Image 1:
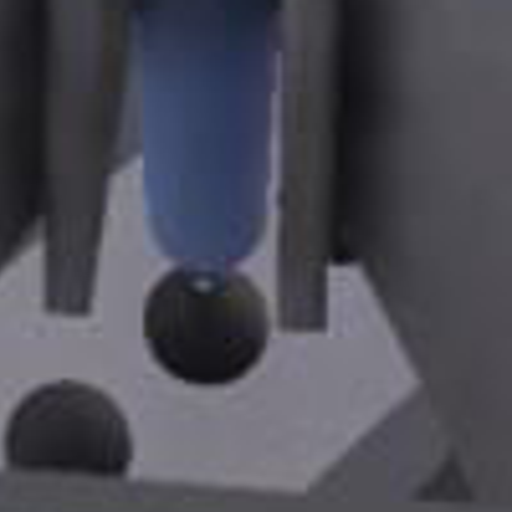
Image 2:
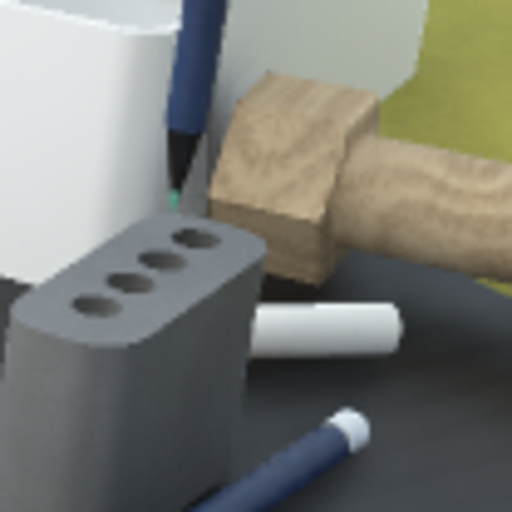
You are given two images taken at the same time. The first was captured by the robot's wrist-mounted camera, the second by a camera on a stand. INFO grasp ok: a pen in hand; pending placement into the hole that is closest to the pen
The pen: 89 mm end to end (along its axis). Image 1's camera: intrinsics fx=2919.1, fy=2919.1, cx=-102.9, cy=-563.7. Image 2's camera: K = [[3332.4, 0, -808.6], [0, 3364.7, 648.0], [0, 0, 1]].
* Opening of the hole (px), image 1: [206, 322]
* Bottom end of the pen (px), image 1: [206, 284]
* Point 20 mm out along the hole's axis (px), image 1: [205, 240]
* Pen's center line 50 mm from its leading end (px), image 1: [206, 24]
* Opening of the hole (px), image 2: [164, 260]
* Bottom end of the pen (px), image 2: [172, 211]
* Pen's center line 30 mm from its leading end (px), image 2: [197, 51]
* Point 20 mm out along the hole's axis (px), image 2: [180, 156]
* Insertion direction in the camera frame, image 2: [0.00, 0.86, 0.50]
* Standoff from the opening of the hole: 9.5 mm
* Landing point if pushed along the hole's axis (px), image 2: [164, 260]
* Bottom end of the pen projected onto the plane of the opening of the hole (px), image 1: [206, 321]
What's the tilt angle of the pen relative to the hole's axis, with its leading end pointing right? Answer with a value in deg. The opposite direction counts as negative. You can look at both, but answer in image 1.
0
